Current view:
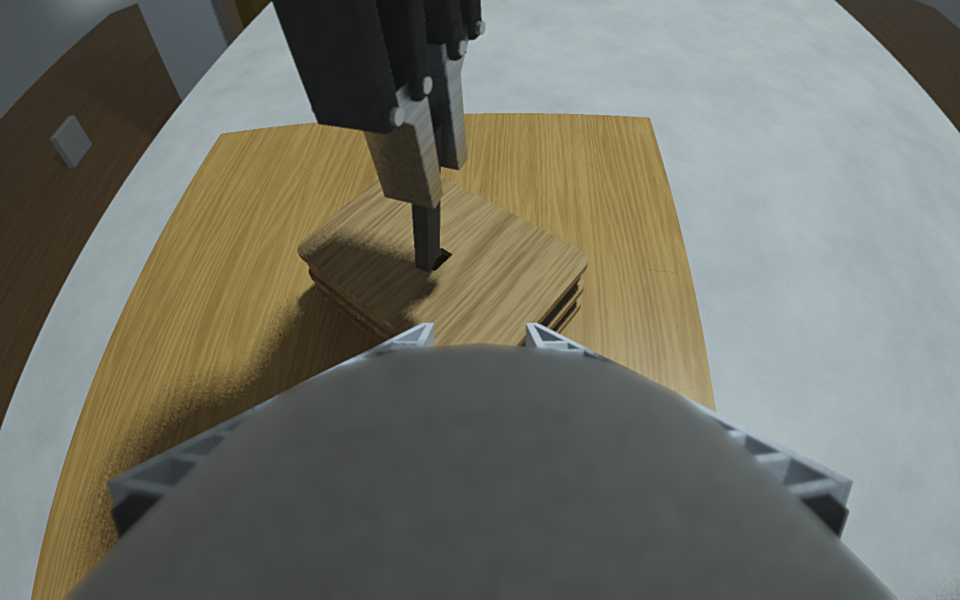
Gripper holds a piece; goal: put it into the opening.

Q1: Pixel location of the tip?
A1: x=427, y=260

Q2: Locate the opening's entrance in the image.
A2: x=438, y=259

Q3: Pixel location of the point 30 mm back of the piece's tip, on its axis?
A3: x=426, y=216

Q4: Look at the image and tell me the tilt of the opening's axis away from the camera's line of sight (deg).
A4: 40.6°

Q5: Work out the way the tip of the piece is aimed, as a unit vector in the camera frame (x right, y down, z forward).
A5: [-0.07, 0.48, 0.87]

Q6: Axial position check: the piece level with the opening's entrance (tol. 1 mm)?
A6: no

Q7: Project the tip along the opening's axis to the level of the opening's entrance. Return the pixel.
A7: x=429, y=267

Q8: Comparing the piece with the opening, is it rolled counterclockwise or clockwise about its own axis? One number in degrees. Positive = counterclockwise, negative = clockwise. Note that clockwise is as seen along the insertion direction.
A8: 16.9

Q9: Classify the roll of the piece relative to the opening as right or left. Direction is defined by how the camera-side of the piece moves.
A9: right

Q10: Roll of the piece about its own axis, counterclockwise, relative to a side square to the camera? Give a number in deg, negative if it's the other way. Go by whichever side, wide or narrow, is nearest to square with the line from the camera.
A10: -27.4

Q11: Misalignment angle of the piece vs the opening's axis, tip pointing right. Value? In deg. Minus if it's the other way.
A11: -6.2

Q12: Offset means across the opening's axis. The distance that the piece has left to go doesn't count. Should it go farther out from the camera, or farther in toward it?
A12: Farther out from the camera, 3.5 mm.

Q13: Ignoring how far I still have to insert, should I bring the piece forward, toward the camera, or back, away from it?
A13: I should bring it back.

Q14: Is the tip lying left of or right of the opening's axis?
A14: left

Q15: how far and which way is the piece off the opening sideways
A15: 4.3 mm left

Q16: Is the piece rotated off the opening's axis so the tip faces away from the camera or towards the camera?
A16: away

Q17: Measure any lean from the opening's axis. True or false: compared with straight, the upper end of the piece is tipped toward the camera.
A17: True
